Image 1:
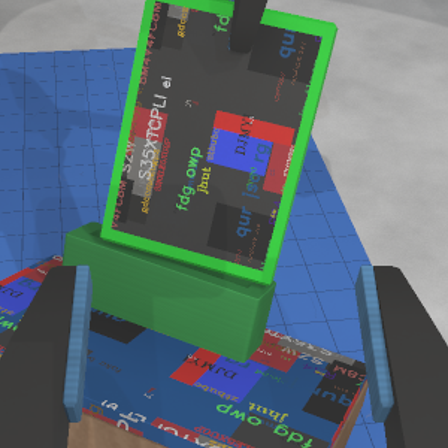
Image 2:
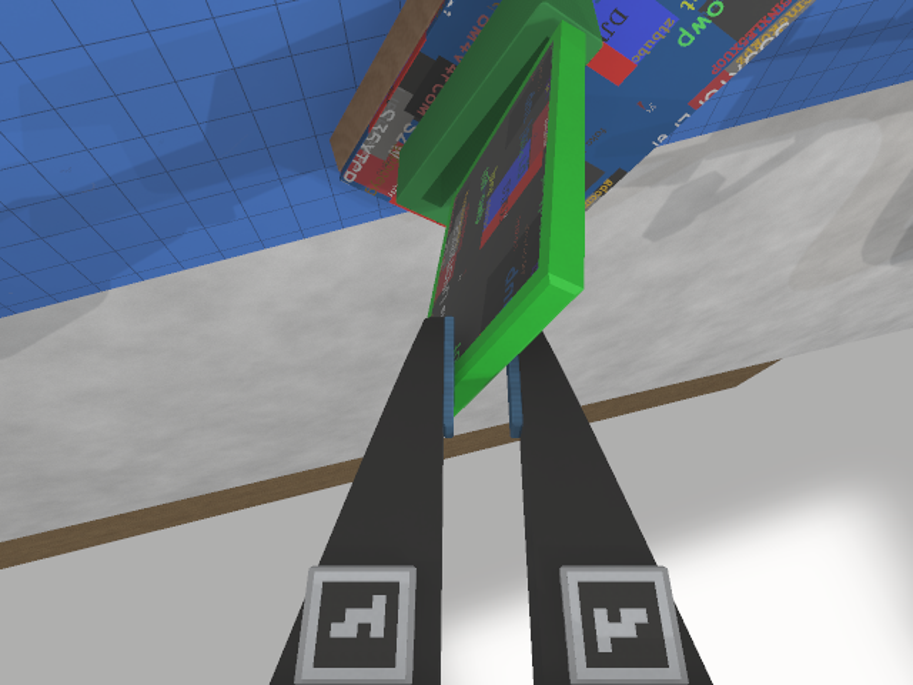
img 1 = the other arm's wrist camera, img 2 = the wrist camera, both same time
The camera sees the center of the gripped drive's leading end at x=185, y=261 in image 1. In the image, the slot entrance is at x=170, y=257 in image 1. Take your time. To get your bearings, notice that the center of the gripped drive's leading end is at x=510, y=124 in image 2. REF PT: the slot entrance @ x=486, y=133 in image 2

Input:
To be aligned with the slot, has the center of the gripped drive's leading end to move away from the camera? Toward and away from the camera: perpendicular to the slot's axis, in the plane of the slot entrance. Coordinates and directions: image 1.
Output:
Yes

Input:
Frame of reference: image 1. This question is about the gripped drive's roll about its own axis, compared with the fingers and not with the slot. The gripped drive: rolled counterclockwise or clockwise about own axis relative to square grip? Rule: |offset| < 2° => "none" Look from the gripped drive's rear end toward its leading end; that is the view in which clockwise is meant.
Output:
Clockwise

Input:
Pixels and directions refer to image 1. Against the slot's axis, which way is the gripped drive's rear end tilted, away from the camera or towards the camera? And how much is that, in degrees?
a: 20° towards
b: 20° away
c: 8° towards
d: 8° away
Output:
d

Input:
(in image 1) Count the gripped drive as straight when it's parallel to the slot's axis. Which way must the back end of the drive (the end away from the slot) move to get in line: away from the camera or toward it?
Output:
Toward it

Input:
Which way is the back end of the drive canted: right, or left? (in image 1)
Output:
It's canted right.

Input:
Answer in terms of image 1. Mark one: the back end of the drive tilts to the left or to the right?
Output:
right

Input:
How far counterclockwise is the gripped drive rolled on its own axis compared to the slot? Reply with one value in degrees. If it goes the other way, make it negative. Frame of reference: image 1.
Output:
7

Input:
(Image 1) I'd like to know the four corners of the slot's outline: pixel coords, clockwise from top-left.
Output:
x=88, y=234, x=98, y=229, x=255, y=281, x=248, y=288

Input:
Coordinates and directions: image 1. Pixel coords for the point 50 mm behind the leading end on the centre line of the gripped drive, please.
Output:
x=215, y=124

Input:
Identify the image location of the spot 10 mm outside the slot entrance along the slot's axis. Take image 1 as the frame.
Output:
x=174, y=232

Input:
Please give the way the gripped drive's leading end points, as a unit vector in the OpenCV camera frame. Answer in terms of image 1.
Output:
[-0.22, 0.94, 0.28]

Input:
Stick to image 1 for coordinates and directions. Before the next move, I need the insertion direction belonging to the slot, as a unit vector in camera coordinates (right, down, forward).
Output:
[-0.18, 0.89, 0.41]

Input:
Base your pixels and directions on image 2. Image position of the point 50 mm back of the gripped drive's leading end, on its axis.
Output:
x=494, y=241

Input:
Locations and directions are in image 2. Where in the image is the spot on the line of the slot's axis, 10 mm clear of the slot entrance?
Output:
x=487, y=155

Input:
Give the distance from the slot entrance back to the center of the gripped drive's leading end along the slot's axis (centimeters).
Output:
0.2 cm

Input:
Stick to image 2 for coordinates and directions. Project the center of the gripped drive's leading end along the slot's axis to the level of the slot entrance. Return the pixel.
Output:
x=509, y=120

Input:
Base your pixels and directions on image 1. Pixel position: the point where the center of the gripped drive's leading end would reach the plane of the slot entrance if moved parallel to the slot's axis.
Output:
x=184, y=265

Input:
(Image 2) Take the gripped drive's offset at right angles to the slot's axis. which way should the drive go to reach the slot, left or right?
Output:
left
